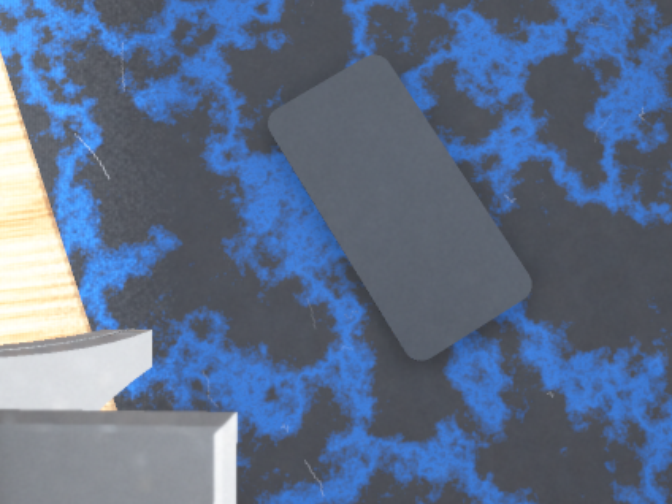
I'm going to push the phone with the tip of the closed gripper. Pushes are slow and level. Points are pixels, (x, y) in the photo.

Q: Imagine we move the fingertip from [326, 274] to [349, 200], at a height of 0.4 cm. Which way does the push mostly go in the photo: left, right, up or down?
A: up

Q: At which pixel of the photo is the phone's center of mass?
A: [396, 203]

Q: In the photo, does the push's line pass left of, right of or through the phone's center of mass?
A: Left of it

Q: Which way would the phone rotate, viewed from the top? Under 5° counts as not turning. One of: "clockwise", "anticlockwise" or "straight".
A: clockwise
